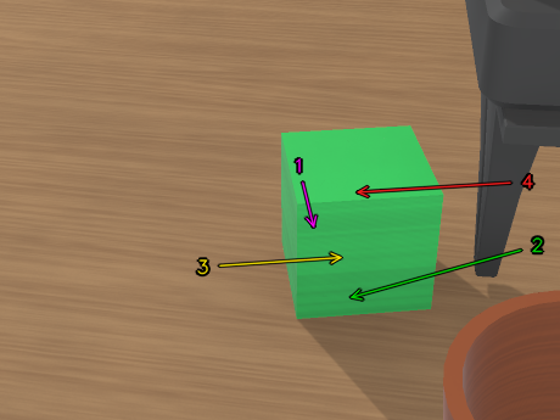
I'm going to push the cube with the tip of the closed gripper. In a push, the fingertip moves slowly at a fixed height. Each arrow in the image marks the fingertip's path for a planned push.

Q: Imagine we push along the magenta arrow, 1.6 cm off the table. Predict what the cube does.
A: It slides, and turns counterclockwise by about 30° (seen from above).
